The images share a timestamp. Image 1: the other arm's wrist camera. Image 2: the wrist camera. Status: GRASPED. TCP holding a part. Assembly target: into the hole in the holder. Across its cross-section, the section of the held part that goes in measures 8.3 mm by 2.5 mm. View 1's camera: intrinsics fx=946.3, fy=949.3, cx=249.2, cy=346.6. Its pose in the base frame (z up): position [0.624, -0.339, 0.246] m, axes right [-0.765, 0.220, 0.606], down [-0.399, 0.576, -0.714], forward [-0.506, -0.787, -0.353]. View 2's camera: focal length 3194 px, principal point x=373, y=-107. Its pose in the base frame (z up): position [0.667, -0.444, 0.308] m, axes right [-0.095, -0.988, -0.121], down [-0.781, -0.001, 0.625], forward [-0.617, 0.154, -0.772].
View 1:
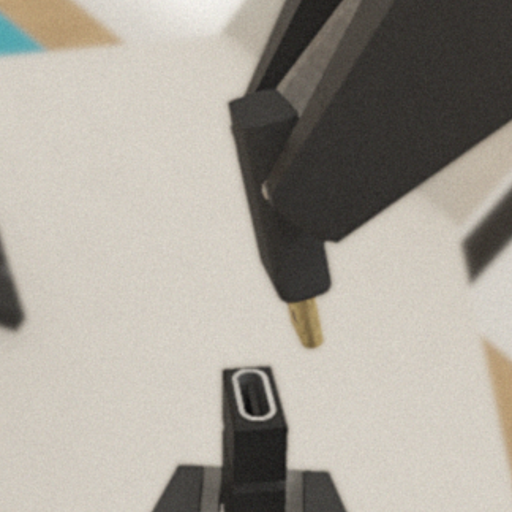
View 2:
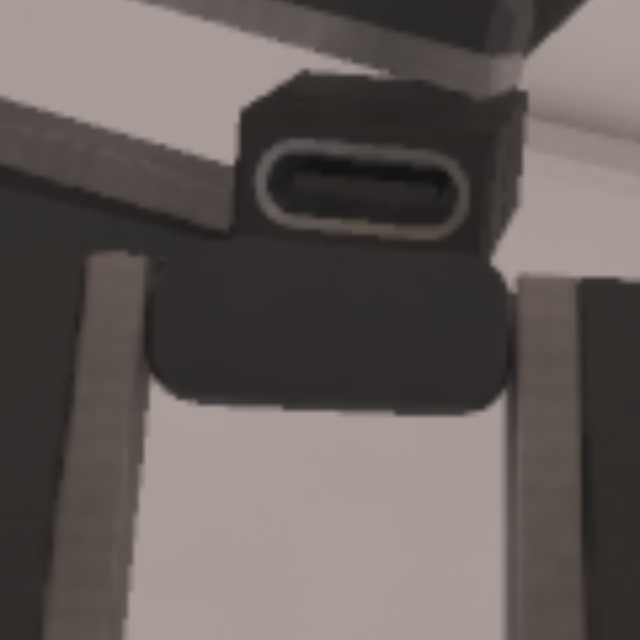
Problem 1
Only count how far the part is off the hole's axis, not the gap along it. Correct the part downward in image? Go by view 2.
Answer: No
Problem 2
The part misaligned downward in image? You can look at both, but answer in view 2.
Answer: Yes
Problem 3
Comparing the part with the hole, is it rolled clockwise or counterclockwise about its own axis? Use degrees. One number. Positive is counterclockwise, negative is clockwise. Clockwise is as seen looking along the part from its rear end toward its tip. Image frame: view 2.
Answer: 2
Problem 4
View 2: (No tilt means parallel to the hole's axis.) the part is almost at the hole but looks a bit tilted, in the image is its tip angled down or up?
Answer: its tip is angled down.
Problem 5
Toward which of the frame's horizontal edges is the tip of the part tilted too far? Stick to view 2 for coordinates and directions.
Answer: Toward the bottom edge
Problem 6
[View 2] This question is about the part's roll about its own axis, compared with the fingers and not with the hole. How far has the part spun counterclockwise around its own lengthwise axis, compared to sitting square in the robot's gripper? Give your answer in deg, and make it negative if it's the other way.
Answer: 0
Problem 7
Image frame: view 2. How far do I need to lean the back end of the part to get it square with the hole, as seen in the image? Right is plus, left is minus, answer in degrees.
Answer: -7°
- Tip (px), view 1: x=307, y=332
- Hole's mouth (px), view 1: x=253, y=394
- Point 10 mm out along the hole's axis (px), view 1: x=254, y=318
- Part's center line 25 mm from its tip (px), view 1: x=261, y=110
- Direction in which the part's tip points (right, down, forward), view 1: [0.21, 0.86, 0.47]
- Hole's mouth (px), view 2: x=362, y=189
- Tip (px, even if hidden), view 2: x=329, y=344
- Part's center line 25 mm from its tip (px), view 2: x=330, y=323
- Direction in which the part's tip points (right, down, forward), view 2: [-0.01, 0.17, 0.99]
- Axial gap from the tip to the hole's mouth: 8 mm
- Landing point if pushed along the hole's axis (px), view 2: x=350, y=316
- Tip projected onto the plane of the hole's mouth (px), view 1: x=304, y=390
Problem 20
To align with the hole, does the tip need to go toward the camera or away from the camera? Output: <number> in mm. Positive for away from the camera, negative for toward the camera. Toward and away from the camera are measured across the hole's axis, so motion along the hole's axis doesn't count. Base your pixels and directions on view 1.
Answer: -1
